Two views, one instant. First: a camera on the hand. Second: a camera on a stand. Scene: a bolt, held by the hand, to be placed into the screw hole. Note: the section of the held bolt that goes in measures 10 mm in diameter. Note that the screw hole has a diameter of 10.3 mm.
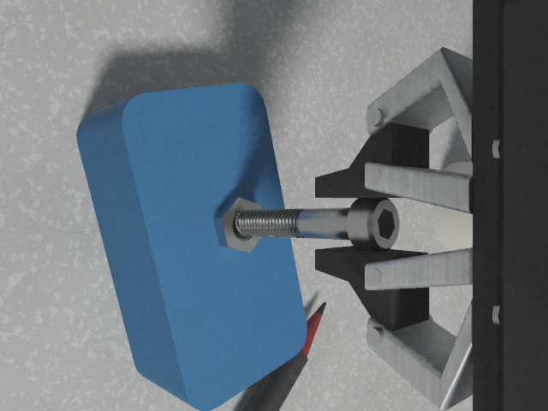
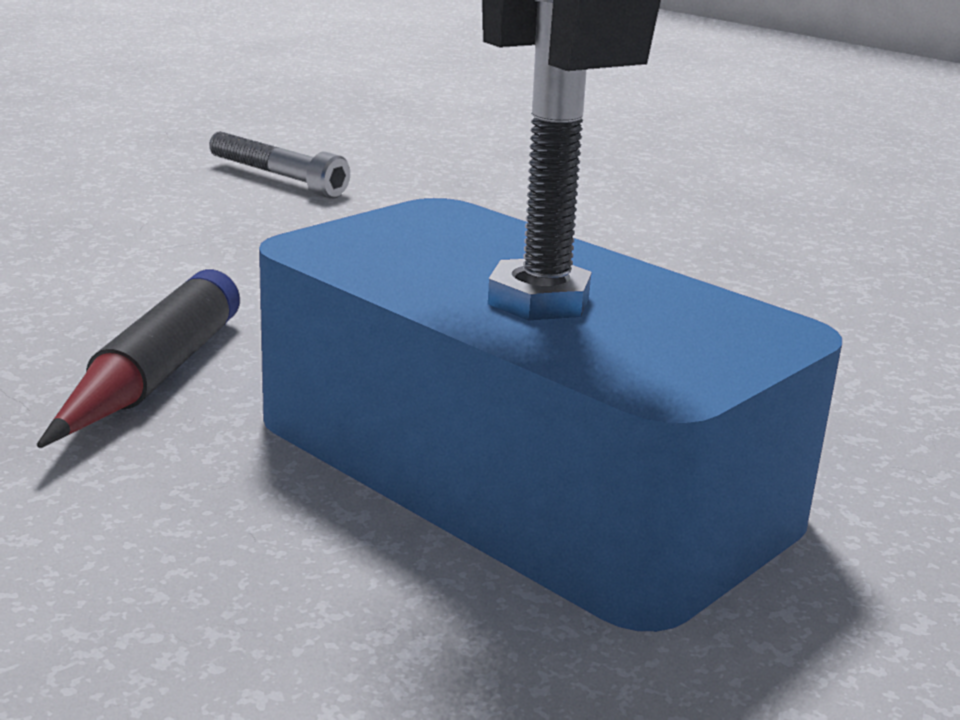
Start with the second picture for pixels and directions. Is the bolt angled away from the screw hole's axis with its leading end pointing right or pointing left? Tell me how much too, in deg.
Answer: Right, 1°
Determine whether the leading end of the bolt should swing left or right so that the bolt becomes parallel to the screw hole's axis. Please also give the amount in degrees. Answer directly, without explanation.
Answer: Left, 1°
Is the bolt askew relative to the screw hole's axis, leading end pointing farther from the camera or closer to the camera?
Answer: Farther
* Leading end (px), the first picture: (245, 222)
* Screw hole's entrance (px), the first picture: (244, 225)
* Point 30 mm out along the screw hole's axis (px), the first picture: (301, 228)
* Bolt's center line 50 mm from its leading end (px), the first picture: (354, 223)
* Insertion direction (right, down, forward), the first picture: [-0.66, 0.00, 0.75]
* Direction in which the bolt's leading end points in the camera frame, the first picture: [-0.69, 0.02, 0.72]
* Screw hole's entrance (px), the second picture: (540, 275)
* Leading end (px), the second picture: (547, 269)
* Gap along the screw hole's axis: 1.4 mm
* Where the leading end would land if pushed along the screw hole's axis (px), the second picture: (547, 276)
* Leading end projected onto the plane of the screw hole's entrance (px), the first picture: (243, 222)
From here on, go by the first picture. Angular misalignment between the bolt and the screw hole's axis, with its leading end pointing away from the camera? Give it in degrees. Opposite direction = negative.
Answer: -2
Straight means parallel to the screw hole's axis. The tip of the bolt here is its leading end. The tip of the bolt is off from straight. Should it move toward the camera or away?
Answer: away
